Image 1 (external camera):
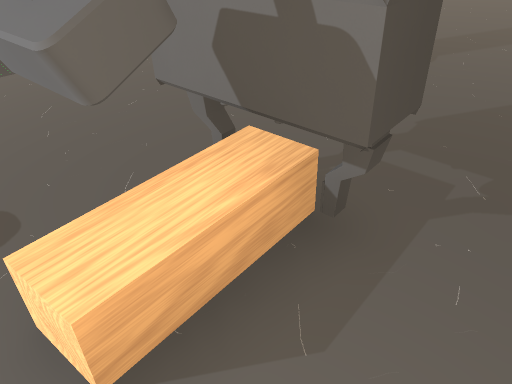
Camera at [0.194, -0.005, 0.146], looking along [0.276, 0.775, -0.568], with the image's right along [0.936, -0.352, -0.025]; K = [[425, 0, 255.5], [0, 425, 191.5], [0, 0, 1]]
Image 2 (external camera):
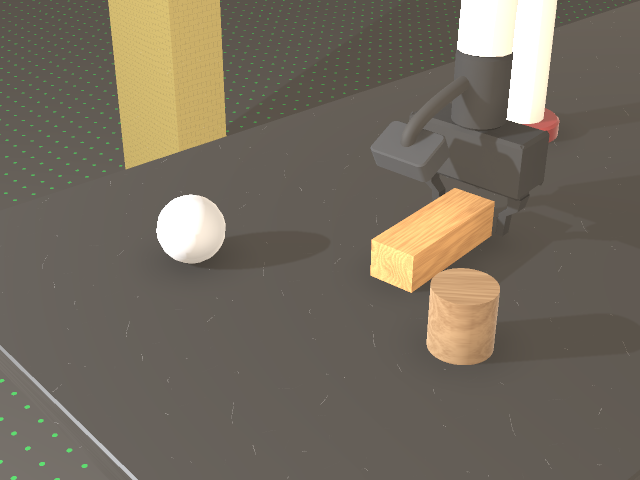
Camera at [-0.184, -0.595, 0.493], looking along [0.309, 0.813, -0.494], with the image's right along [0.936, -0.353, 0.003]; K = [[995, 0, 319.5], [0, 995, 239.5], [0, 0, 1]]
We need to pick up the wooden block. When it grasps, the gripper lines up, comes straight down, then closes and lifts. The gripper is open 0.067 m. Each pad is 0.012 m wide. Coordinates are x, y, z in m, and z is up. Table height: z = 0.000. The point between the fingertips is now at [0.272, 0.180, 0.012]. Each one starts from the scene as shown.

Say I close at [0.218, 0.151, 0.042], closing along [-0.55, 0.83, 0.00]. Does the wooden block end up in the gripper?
No

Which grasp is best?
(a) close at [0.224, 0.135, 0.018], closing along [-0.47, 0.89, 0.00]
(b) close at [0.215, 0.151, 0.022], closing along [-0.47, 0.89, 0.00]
(b)

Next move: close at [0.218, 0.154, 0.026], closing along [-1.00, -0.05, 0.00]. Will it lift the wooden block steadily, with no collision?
No
